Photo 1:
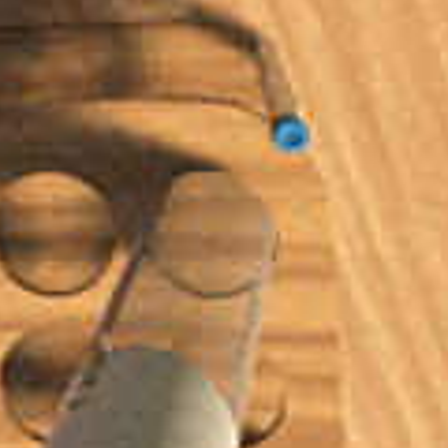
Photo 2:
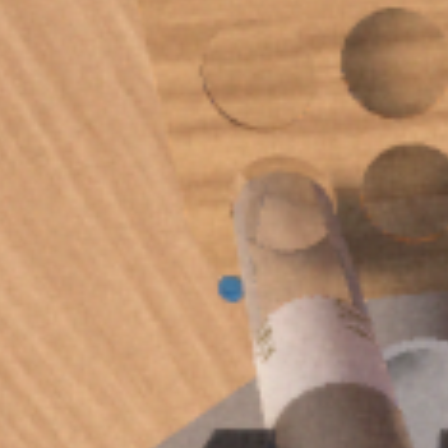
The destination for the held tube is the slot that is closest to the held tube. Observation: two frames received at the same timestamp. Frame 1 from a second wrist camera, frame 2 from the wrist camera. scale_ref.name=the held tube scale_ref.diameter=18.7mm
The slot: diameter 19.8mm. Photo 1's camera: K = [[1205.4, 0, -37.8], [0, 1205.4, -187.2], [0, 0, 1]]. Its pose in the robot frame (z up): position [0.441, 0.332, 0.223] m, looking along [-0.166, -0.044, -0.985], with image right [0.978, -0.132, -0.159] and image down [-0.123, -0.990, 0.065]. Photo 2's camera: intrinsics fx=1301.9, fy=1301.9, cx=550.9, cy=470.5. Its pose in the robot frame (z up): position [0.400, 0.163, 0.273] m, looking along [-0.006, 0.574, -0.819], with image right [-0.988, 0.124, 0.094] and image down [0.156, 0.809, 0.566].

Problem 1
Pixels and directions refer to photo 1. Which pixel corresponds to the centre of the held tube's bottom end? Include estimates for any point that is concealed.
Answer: (211, 229)

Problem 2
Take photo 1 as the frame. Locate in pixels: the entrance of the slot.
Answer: (210, 235)

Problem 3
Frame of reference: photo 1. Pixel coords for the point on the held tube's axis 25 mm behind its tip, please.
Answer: (187, 306)

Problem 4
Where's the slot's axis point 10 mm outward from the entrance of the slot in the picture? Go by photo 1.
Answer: (213, 263)

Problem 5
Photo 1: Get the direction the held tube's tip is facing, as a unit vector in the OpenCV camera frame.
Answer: [0.32, -0.08, 0.94]

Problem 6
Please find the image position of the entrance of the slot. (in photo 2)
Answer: (283, 206)

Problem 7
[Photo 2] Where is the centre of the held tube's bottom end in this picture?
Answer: (283, 217)

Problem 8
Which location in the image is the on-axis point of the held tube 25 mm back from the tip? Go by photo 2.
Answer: (297, 273)

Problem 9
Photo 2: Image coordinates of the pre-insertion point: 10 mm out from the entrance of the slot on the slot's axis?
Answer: (279, 228)

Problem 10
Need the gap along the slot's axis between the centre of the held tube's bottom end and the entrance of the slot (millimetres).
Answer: 2

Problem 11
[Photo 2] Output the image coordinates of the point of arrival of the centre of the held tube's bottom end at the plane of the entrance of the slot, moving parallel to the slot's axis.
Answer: (284, 214)

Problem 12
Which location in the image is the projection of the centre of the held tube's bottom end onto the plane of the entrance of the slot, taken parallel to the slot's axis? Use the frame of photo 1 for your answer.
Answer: (211, 225)

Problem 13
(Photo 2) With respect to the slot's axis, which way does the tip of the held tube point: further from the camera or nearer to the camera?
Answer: further

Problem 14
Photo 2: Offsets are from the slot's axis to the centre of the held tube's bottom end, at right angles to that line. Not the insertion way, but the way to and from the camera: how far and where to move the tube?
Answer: 2 mm closer to the camera

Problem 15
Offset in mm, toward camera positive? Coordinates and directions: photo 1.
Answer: 2 mm
